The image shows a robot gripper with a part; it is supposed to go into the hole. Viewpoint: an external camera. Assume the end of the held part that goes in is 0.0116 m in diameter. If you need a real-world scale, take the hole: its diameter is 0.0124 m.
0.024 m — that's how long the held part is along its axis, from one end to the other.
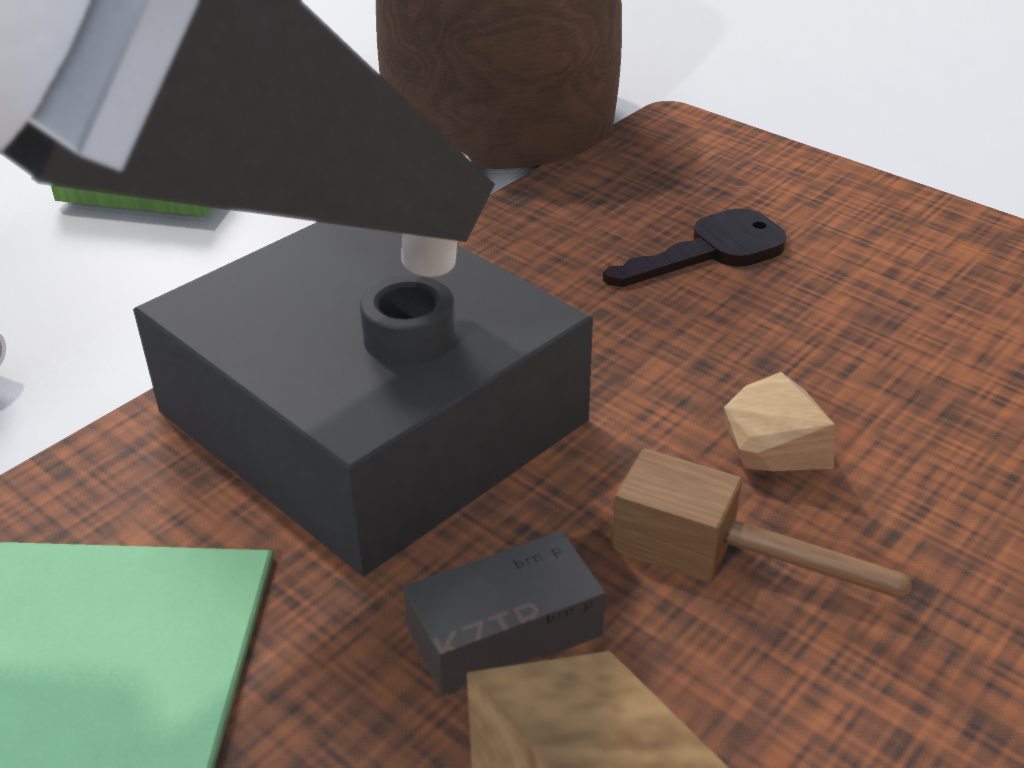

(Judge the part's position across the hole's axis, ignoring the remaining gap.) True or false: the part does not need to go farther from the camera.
True

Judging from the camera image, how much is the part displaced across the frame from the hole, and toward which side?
5.2 mm toward the right

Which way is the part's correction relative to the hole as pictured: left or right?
Left

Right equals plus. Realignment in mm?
-5.2 mm

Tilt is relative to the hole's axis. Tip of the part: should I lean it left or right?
Right.

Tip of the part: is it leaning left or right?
Left.

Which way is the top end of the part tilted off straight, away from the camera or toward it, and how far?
Toward the camera, 8 degrees

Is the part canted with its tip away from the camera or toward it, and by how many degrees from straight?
Tip away from the camera, 8°

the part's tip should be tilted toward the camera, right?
yes
